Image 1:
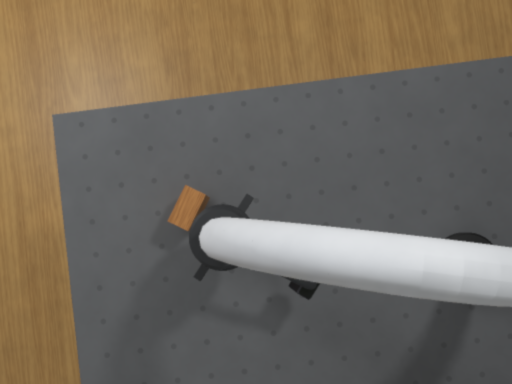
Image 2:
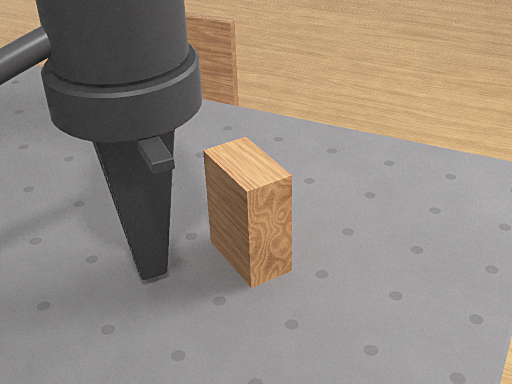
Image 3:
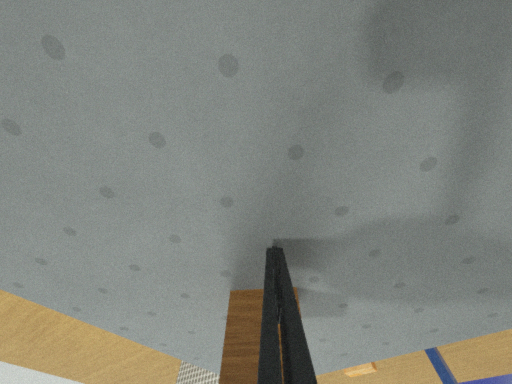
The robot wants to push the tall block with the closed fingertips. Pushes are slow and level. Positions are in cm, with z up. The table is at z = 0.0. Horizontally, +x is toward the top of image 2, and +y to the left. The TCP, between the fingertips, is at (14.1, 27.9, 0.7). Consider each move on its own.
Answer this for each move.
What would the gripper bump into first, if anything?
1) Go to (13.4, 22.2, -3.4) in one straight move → The table
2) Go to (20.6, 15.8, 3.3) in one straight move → The tall block
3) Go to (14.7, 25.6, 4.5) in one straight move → Nothing
